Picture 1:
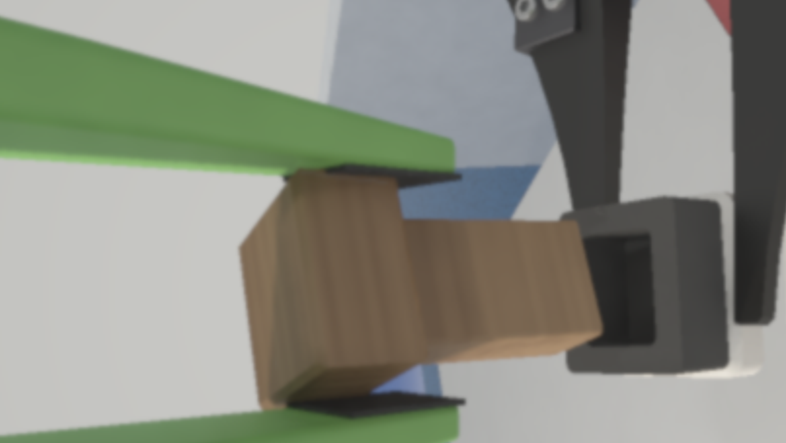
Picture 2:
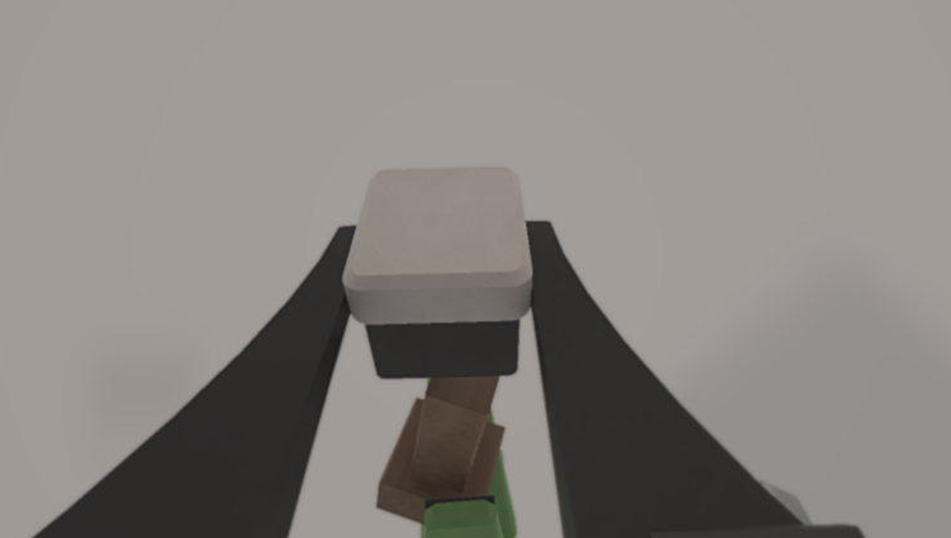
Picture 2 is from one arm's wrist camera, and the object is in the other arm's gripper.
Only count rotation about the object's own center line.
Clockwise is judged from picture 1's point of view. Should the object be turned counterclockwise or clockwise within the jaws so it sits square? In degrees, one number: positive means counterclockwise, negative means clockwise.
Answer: -18
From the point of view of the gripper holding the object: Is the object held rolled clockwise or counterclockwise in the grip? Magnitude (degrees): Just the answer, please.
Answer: counterclockwise, 18°
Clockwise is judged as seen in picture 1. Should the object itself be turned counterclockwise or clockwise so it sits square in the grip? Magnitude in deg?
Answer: clockwise, 18°
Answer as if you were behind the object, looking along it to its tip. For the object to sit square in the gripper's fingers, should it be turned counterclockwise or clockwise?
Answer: clockwise
